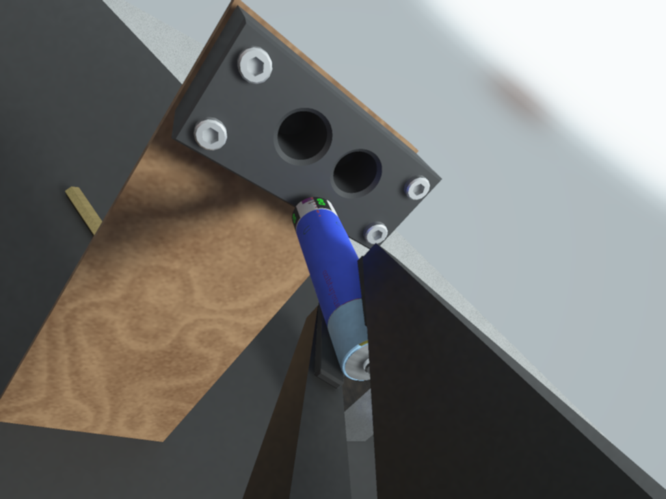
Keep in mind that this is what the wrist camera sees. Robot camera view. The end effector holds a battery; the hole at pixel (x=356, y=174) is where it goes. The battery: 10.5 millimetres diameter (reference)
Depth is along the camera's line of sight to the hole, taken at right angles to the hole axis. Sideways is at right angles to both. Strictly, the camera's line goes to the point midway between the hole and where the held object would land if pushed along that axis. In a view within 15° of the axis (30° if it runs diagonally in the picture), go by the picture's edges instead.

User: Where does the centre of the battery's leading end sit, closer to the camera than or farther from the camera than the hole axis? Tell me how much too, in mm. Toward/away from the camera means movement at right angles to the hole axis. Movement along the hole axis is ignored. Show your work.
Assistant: Leading end at [312, 215], hole at [356, 174]
Gap along the axis ≈ 2.1 mm
Pushed straight in, it lands at [311, 210]
Its miss has a component of 9.8 px farther from the camera
Scale that way ≈ 3.47 px/mm
Offset = 9.8 / 3.47 = 2.8 mm
So: 2.8 mm farther
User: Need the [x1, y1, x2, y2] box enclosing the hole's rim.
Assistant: [334, 153, 378, 195]
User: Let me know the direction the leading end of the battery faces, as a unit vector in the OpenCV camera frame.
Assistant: [-0.26, -0.59, 0.76]
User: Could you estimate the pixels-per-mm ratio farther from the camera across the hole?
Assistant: 3.6
